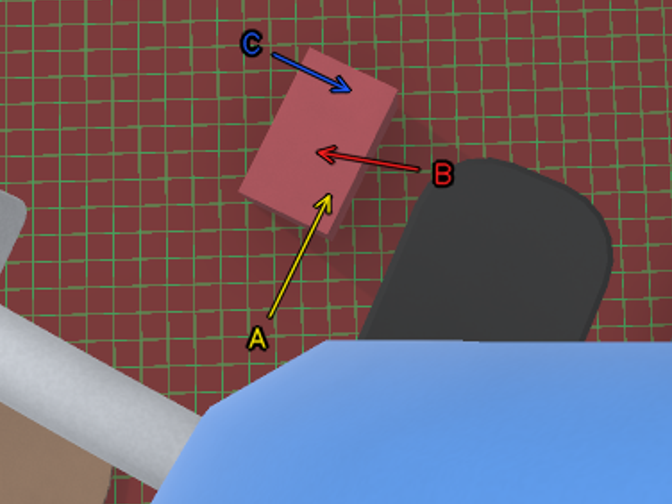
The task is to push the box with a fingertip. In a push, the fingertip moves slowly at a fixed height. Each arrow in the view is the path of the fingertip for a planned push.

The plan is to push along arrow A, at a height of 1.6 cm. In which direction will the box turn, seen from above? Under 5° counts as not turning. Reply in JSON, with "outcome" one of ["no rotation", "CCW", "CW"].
{"outcome": "CCW"}
